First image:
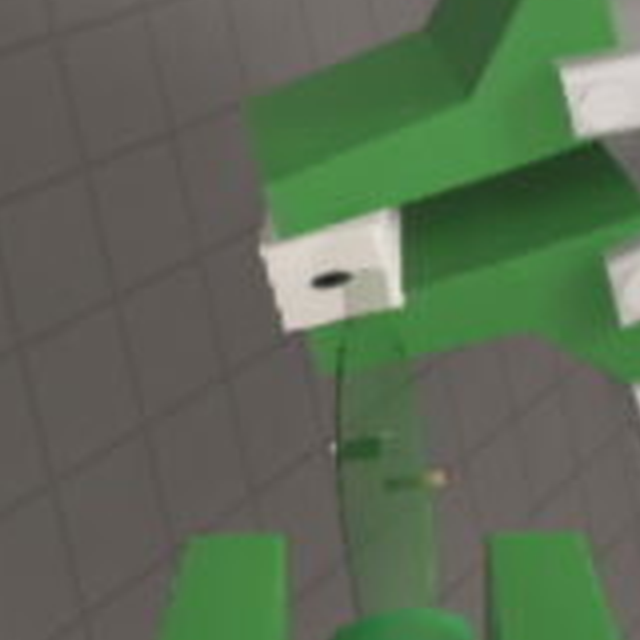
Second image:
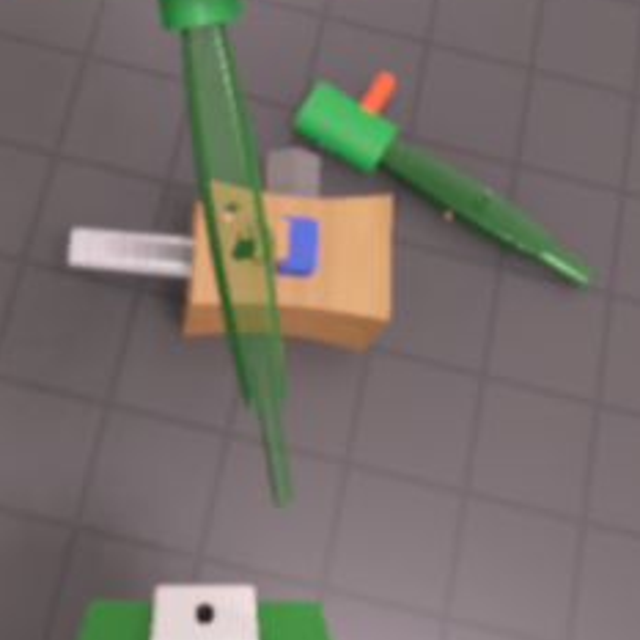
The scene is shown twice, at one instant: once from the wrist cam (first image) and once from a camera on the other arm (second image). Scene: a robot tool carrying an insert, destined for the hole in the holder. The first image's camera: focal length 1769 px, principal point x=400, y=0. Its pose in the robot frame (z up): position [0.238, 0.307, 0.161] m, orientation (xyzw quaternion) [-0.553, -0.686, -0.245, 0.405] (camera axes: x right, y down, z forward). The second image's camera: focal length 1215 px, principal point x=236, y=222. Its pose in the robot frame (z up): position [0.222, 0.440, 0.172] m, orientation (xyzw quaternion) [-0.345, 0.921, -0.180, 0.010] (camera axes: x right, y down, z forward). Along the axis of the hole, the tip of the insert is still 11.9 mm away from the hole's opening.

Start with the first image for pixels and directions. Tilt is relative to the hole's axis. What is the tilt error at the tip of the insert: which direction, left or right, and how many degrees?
Left, 4°
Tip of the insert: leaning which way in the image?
Left
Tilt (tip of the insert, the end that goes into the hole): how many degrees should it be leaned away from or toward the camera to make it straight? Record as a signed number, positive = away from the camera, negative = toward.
9°
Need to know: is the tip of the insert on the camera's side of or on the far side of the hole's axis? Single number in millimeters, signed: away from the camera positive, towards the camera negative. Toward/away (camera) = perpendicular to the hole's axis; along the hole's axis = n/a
-7
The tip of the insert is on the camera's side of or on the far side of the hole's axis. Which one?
Camera's side
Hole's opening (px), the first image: x=330, y=280
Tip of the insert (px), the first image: x=363, y=275
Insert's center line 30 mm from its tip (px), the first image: x=390, y=561
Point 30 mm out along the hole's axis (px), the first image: x=320, y=483
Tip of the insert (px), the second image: x=283, y=498
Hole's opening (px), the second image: x=204, y=613
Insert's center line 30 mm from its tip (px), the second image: x=218, y=113
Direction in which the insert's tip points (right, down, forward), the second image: [0.16, 0.97, 0.19]
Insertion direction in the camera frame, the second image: [-0.01, 0.99, 0.17]
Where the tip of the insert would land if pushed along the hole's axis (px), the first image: x=365, y=208
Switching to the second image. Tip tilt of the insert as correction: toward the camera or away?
As correction, the tip should be tilted 2° toward the camera.
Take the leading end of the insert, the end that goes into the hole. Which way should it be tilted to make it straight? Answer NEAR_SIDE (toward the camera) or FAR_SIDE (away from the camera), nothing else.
NEAR_SIDE
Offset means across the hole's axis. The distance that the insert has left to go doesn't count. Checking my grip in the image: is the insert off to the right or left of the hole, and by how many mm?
Right, 6 mm
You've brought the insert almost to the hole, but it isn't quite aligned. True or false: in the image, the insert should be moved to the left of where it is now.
True
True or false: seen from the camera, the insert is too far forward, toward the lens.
True
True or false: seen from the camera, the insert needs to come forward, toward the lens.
False
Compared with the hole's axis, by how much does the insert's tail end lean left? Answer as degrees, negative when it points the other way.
10
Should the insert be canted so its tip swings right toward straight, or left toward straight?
Left
